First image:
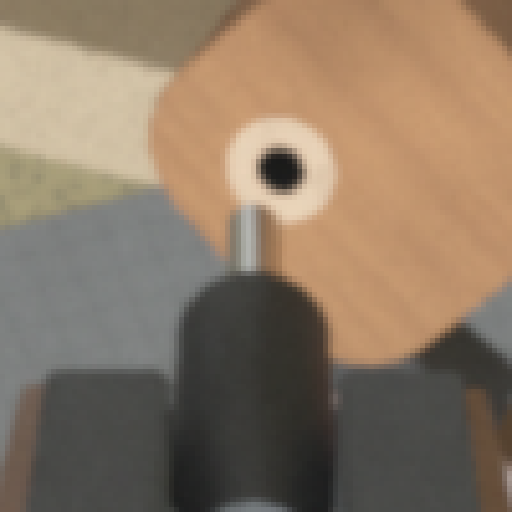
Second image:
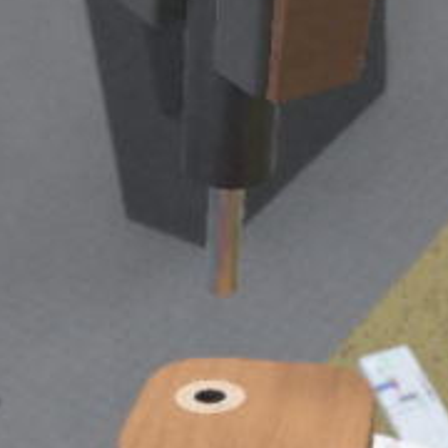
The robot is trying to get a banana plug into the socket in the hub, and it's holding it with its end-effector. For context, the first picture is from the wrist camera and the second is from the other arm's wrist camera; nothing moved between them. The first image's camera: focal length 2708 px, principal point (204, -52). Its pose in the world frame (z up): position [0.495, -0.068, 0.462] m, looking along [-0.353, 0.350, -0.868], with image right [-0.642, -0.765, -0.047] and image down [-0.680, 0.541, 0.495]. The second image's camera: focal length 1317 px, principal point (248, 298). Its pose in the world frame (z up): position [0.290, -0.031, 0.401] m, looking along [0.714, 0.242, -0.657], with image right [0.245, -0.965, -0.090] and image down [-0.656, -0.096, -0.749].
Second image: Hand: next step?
Swing the banana plug's rear end 3.3 degrees to the left and 13.6 degrees away from the viewer, pivoting on its leading end. Move the banana plug 1.7 mm to the left. Then guide it straight in.
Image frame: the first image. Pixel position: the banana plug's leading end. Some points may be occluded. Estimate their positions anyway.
(254, 223)
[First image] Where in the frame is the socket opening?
(281, 170)
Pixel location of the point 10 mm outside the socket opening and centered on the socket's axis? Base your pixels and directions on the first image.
(252, 213)
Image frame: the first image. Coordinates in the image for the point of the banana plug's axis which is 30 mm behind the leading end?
(253, 428)
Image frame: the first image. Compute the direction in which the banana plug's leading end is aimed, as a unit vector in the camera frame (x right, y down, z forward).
[0.02, -0.35, 0.94]
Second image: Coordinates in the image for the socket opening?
(210, 396)
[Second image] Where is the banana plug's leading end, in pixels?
(221, 289)
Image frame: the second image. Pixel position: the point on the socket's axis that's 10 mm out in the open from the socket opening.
(208, 325)
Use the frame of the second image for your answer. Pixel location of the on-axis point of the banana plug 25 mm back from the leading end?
(231, 111)
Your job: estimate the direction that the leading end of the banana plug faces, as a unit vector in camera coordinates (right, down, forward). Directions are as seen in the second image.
[-0.06, 0.80, 0.60]
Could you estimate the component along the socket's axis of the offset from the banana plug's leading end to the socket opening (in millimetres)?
15.0 mm
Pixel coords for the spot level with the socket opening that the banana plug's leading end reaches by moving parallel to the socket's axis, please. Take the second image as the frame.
(223, 397)
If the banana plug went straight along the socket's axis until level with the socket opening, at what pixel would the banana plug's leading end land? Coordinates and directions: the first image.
(296, 157)
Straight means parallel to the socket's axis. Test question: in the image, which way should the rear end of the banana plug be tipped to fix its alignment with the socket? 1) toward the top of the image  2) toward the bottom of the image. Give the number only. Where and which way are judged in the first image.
1
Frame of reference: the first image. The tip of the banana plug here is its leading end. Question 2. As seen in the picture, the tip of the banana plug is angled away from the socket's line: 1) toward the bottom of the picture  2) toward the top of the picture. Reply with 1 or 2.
2
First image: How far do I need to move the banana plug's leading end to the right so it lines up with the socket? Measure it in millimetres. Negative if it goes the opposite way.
-1.3
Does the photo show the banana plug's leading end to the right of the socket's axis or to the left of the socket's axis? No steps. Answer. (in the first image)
Right
